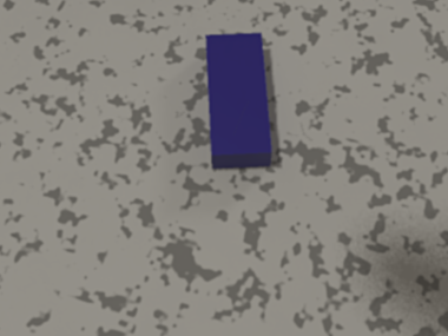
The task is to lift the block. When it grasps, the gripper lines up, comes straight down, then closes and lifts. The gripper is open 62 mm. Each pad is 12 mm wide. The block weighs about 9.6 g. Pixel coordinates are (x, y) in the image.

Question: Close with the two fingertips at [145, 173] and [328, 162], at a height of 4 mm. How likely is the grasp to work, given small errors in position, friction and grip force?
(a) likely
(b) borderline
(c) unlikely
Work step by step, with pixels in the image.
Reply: Way in: clear.
The fingers overlap it by 7 mm from their tips.
Width at the pads: 19 mm
Once gripped, the pads press on it head-on.
Weight: about 9.6 g
Center of mass: [237, 99], 23 mm horizontally from the middle of where it's gripped
The pads can hold that.
Answer: a
